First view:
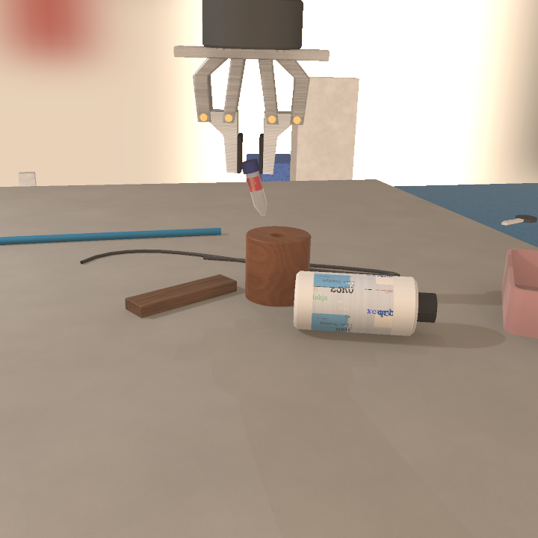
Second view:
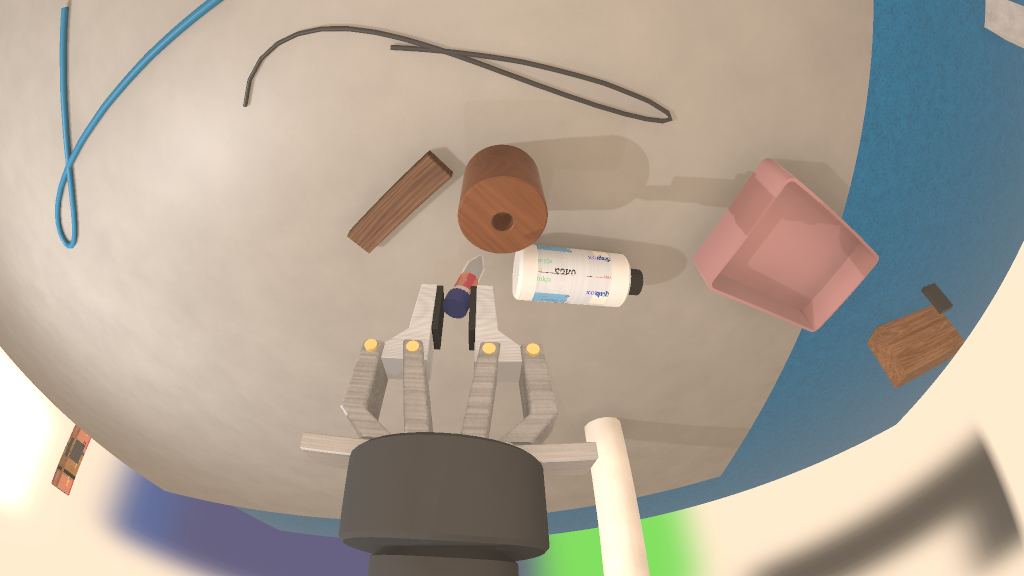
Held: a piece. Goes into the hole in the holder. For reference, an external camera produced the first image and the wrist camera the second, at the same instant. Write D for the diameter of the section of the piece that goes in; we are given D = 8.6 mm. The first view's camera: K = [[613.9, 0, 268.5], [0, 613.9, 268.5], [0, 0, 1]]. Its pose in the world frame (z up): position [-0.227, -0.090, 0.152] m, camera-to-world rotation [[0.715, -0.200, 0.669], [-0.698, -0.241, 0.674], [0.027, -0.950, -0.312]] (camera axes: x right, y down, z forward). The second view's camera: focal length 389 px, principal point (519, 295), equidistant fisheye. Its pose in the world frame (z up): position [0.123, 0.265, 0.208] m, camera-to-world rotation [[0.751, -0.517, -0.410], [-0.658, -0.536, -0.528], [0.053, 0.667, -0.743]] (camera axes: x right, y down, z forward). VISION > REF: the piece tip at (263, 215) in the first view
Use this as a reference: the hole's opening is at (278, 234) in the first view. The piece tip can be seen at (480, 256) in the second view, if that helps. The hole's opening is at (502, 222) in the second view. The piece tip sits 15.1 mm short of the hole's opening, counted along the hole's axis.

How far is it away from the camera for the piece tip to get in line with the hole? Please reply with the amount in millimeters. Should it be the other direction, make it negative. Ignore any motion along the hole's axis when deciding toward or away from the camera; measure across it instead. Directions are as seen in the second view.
-9.8
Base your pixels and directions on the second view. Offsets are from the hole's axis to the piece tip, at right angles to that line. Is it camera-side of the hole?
No.
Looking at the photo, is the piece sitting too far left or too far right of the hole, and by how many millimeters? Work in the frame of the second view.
Too far left, 10.5 mm
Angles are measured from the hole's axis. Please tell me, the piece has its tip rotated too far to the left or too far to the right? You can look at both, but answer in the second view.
Too far to the right.
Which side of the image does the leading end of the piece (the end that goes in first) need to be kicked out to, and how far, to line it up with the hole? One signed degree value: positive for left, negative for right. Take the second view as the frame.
16°
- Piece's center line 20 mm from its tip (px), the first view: (255, 186)
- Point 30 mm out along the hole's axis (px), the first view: (280, 190)
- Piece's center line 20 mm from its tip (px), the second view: (467, 283)
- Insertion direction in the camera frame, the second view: [-0.05, -0.67, 0.74]
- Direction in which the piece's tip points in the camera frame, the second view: [0.22, -0.65, 0.73]
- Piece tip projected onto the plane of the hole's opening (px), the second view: (481, 238)
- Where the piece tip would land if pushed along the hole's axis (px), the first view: (263, 238)
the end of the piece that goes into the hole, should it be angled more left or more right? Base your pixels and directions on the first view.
left
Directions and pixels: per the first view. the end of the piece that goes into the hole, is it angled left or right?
right
